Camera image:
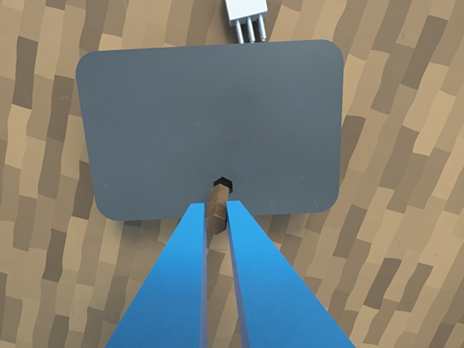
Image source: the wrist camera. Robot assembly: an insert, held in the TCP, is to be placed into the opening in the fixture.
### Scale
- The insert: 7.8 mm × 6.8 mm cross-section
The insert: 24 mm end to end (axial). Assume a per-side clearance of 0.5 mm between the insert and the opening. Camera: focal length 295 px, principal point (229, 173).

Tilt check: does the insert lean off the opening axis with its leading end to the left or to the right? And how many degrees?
right, 0.8 degrees

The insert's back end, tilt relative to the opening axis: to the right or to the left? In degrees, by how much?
left, 0.8 degrees

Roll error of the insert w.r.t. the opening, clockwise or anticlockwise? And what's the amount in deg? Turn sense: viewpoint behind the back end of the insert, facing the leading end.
0.0 degrees

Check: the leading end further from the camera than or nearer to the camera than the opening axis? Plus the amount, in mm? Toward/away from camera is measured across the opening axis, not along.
further, 1 mm

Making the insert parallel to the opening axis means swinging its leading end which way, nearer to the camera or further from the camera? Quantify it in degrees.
further, 8.8 degrees

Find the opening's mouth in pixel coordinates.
(223, 187)

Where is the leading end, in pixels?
(220, 192)

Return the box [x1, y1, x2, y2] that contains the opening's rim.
[213, 177, 232, 197]

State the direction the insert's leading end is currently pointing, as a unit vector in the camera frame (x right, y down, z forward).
[0.04, -0.37, 0.93]

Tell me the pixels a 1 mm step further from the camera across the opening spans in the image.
2.3

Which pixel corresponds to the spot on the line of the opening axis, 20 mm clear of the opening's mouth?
(221, 202)

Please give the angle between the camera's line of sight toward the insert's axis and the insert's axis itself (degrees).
25.6 degrees

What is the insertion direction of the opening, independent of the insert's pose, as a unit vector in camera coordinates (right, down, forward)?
[0.01, -0.22, 0.97]

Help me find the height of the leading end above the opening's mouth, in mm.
6 mm

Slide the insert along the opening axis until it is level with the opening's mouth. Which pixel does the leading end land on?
(221, 188)

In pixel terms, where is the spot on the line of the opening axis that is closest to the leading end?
(222, 191)
